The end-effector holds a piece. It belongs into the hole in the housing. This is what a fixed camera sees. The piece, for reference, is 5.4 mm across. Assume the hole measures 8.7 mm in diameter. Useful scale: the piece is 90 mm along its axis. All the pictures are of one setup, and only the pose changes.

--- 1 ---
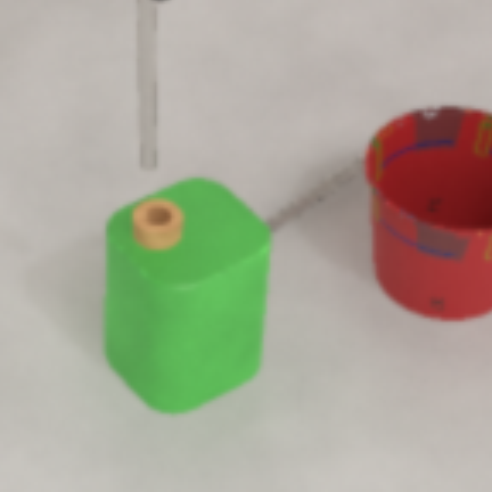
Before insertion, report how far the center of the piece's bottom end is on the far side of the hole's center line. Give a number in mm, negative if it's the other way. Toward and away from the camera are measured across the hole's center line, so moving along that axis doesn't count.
1
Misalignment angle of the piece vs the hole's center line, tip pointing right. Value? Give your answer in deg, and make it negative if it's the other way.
2
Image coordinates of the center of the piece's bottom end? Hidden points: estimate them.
[148, 165]
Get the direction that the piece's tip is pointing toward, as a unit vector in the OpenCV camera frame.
[0.00, 0.70, 0.71]

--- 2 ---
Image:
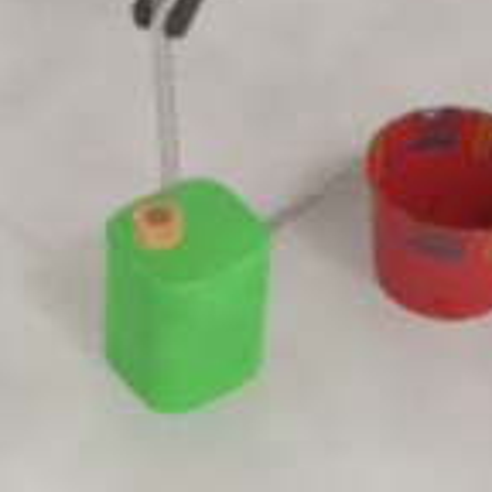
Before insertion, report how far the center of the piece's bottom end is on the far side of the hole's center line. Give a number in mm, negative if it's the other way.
1
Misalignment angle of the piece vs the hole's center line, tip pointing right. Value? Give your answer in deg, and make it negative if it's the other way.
4
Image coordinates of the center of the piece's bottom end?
[171, 202]
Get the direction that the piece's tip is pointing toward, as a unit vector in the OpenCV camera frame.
[0.04, 0.72, 0.69]
